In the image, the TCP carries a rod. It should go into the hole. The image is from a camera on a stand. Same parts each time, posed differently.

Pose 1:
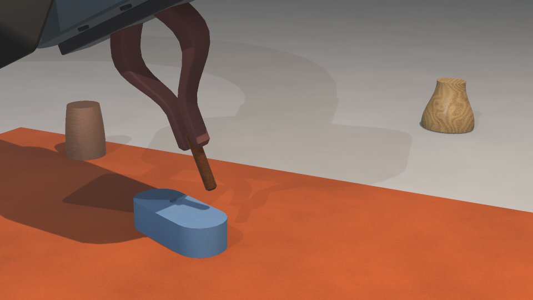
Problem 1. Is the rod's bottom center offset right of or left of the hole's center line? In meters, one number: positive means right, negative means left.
0.017

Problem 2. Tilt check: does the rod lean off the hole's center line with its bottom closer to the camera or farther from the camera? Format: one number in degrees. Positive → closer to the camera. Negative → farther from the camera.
9.8

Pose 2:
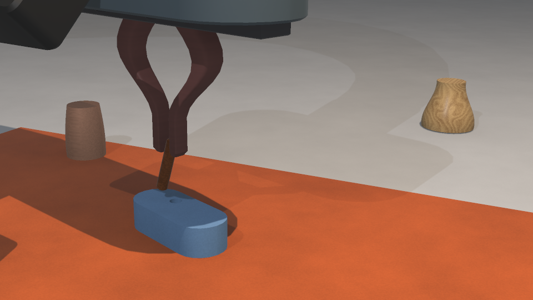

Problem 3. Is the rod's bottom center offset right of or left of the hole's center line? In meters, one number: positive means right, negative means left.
-0.007

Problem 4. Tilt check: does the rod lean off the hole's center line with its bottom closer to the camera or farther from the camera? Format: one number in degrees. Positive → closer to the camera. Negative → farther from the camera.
-14.9

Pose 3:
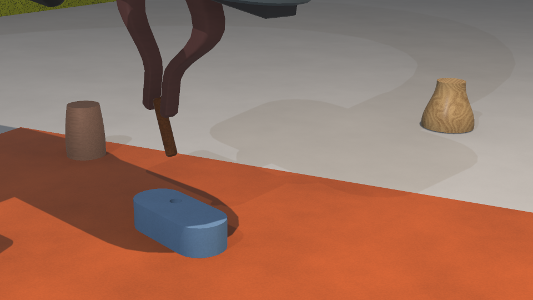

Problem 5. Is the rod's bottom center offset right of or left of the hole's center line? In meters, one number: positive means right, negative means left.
-0.001

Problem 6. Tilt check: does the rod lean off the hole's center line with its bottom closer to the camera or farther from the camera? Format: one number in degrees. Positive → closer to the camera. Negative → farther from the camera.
13.1

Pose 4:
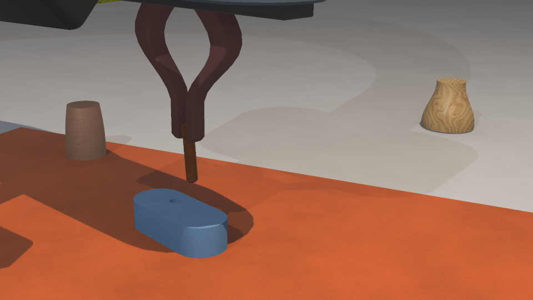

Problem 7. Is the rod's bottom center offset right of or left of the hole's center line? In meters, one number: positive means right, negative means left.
0.008

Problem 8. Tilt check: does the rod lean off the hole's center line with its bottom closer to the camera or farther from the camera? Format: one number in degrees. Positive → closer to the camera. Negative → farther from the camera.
1.7

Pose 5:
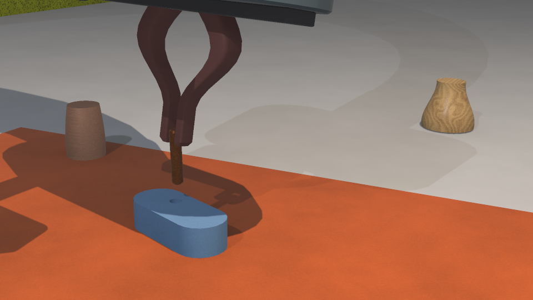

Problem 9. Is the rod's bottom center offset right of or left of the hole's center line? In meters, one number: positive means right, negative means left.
0.001

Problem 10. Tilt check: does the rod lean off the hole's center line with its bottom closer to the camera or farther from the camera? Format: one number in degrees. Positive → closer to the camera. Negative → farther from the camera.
-7.6
